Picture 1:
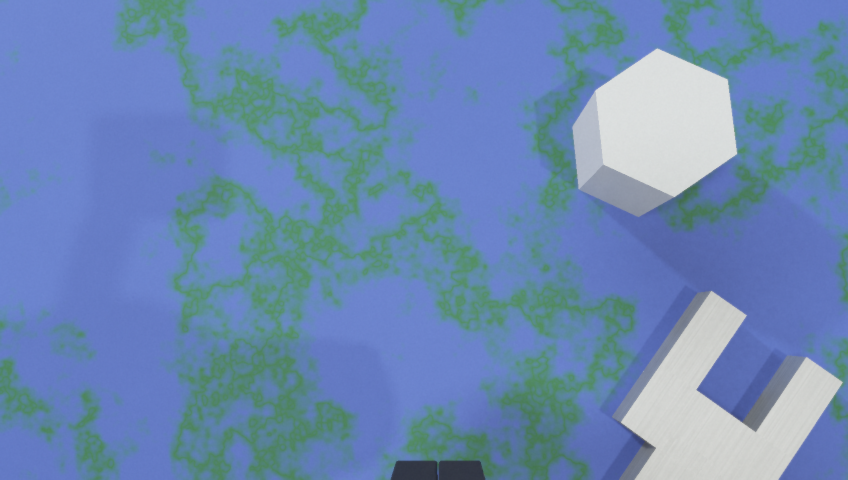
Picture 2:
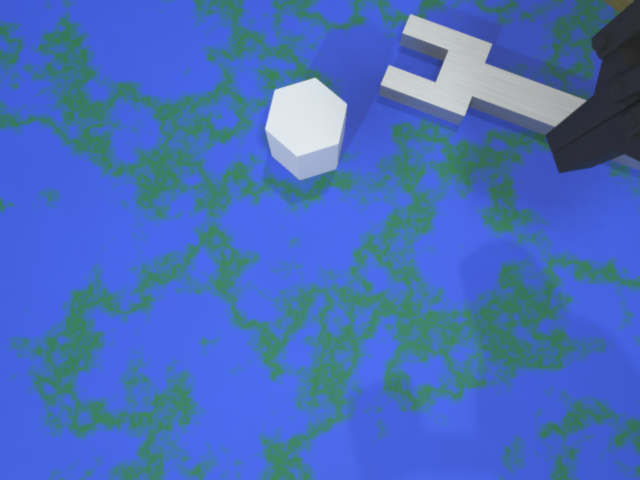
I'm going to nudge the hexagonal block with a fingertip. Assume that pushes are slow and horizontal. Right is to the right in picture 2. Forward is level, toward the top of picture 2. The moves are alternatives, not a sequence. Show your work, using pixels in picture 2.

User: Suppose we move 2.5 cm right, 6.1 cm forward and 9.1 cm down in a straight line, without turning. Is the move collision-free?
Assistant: Path of the gripper's tip: (569, 151) to (533, 103)
Height above the table: 8.8 cm to -0.3 cm
After 9.3 cm, a finger hits the wrench at (550, 108).
Answer: No

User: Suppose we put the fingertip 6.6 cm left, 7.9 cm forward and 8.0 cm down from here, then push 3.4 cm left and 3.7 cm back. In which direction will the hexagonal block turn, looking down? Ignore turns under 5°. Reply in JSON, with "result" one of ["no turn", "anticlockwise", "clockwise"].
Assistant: Center of mass: (307, 131)
Path: (359, 61) to (293, 129)
Looking along the push, its line passes 0.9 cm right of the center of mass.
Pushing on the right turns it counterclockwise.
Answer: {"result": "anticlockwise"}

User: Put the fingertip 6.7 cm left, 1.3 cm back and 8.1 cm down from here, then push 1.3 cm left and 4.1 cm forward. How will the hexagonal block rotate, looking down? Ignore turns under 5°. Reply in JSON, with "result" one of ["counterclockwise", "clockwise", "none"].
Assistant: Center of mass: (307, 131)
Path: (359, 235) to (331, 154)
Looking along the push, its line passes 0.9 cm right of the center of mass.
Pushing on the right turns it counterclockwise.
Answer: {"result": "counterclockwise"}

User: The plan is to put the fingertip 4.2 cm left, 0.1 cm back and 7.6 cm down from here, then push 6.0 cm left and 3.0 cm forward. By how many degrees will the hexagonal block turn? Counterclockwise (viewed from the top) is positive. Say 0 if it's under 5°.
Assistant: Center of mass: (307, 131)
Path: (412, 209) to (286, 149)
Looking along the push, its line passes 1.1 cm left of the center of mass.
Pushing on the left turns it clockwise.
Answer: -36

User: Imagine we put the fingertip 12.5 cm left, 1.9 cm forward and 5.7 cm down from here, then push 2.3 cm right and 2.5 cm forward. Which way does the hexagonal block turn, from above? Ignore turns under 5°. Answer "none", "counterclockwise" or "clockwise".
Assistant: Center of mass: (307, 131)
Path: (234, 157) to (285, 104)
Looking along the push, its line passes 1.2 cm left of the center of mass.
Pushing on the left turns it clockwise.
Answer: clockwise

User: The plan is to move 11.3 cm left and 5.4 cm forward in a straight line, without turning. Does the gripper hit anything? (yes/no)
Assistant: Path of the gripper's tip: (569, 151) to (246, 10)
Height above the table: 8.8 cm to 8.8 cm
Nothing is in the way.
Answer: no
